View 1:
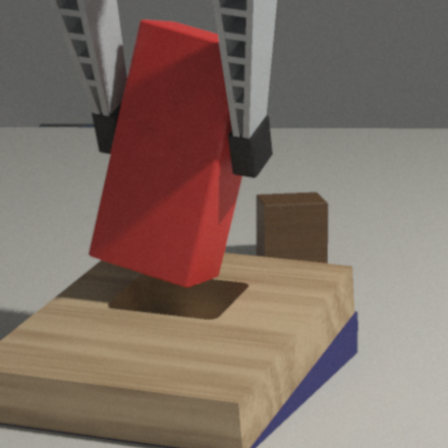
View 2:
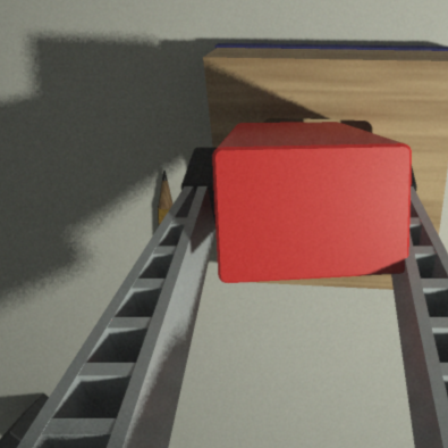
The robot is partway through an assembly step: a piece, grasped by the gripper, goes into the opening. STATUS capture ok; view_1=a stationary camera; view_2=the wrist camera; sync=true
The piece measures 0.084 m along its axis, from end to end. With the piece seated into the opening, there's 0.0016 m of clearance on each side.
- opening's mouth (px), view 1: (178, 295)
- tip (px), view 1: (154, 266)
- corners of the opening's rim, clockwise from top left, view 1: (102, 307), (144, 271), (252, 283), (215, 320)
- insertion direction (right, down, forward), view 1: [0.01, 0.92, 0.38]
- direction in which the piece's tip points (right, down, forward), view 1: [-0.26, 0.95, 0.16]
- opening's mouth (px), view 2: (317, 156)
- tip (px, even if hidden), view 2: (289, 158)
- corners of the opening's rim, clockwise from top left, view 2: (262, 117), (373, 120), (369, 192), (266, 188)
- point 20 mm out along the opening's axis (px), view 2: (312, 178)
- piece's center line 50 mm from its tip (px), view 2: (301, 183)
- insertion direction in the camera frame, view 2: [0.08, -0.44, 0.90]
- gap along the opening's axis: 9.0 mm
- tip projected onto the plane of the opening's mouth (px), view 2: (292, 149)
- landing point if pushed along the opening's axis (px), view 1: (156, 289)

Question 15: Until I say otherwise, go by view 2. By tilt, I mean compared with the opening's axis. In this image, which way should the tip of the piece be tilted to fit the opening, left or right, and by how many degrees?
Right, 7.0 degrees

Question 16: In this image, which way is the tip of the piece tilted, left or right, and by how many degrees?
Left, 7.0 degrees

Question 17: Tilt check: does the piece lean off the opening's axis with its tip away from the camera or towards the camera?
away

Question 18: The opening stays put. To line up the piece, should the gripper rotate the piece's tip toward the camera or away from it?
Rotate the tip 18.8° toward the camera.

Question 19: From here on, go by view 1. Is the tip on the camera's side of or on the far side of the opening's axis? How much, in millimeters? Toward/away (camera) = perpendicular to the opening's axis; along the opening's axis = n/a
far side, 6.9 mm
